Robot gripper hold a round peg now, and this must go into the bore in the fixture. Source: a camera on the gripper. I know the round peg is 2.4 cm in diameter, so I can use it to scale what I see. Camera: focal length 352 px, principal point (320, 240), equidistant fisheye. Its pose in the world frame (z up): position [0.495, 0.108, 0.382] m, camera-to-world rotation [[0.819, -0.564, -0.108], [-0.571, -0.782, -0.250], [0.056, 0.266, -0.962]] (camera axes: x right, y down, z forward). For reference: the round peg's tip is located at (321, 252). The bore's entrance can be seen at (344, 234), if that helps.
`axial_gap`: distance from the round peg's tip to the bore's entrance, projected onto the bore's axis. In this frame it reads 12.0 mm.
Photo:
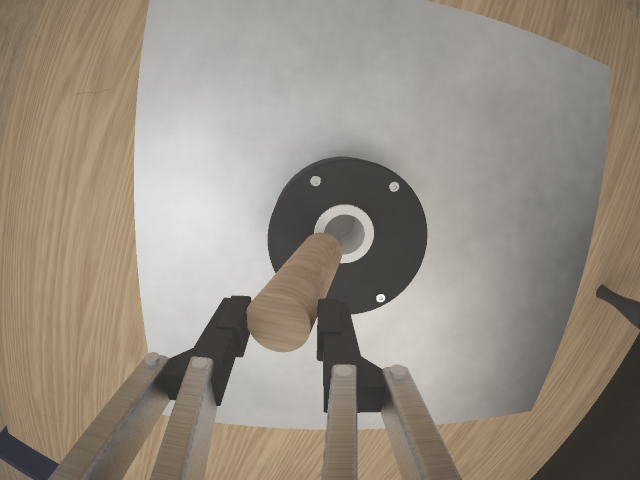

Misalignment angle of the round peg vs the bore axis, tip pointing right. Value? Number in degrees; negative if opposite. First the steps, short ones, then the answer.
Tip at (321, 252)
50 mm back along its center line: (302, 284)
If it were straight, that would be at (328, 286)
The difference has a component of 24.7 px left
At about 2.23 px/mm, that's 24.7 / 2.23 = 11.1 mm
Its back end leans asin(11.1 / 50) = 13° that way, so its tip points right
Final answer: +13
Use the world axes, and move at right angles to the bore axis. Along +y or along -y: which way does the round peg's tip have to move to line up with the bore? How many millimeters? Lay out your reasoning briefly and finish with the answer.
Move right ≈ 16.1 mm, along [0.96, -0.28, 0.00]
Move farther from the camera ≈ -2.3 mm, along [-0.28, -0.96, 0.00]
y: 16.1 × -0.28 + -2.3 × -0.96 = -2.3 mm
Final answer: -y, 2.3 mm
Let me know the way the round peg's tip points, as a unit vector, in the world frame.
[0.19, -0.15, -0.97]
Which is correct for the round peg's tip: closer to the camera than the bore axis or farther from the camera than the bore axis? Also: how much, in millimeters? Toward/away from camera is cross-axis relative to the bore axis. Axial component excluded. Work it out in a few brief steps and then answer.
Tip at (321, 252), bore at (344, 234)
Gap along the axis ≈ 12.0 mm
Pushed straight in, it lands at (320, 246)
Its miss has a component of 3.6 px farther from the camera
Scale that way ≈ 1.57 px/mm
Offset = 3.6 / 1.57 = 2.3 mm
Final answer: Farther, 2.3 mm
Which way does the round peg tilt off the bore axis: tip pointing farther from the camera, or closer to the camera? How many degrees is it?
Farther, 5°
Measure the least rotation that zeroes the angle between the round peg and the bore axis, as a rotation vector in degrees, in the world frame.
[8, 11, 0]
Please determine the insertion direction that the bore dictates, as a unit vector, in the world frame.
[0.00, 0.00, -1.00]
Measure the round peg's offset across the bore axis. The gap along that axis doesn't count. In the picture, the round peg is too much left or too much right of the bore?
Too much left
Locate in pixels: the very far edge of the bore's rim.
(350, 253)
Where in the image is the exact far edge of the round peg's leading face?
(327, 271)
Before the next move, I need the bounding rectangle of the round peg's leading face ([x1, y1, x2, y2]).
[301, 232, 342, 271]
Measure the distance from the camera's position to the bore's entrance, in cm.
21.5 cm
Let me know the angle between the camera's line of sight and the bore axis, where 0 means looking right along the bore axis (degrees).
16°
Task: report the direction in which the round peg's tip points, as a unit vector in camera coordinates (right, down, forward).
[0.18, -0.25, 0.95]
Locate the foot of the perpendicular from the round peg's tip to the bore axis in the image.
(347, 240)
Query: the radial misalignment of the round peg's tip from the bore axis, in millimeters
16.3 mm
